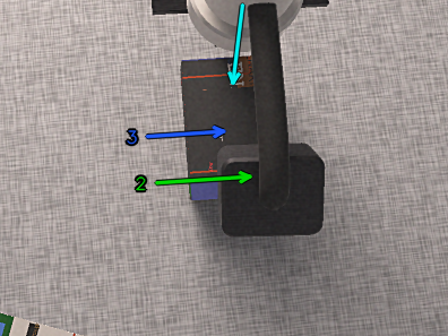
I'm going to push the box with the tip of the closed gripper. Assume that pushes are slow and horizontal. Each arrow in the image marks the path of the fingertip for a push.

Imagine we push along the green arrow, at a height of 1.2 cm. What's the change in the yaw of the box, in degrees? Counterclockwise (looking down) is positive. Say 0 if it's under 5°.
39
